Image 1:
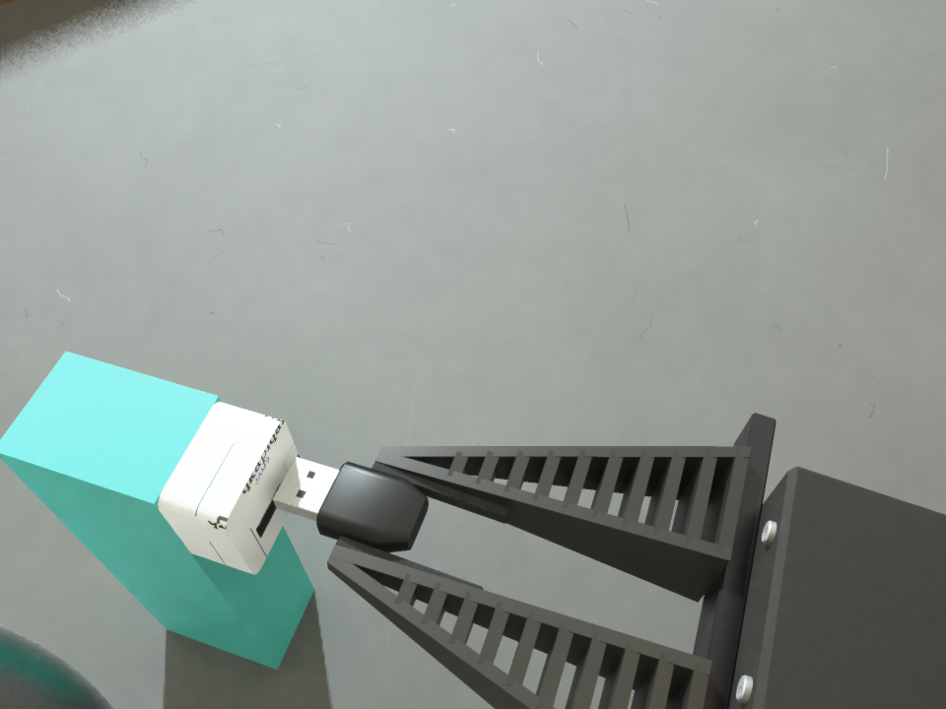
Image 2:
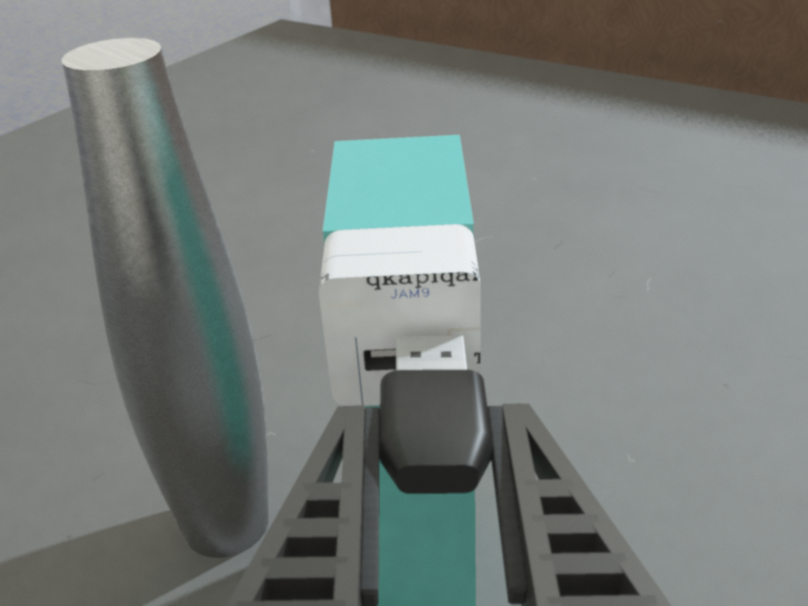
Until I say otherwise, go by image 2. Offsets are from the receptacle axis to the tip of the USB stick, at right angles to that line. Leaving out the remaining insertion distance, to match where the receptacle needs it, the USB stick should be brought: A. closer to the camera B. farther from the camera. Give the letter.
B
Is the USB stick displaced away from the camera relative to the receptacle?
No
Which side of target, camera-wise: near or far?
Near.
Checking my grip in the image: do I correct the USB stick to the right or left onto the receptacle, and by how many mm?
Left, 6.0 mm
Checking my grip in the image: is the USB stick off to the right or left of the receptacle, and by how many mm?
Right, 6.0 mm
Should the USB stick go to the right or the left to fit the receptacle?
It should go to the left.
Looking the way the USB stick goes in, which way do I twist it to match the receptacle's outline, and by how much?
Counterclockwise, 3°
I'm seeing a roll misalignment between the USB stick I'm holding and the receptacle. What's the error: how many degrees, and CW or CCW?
3° CW
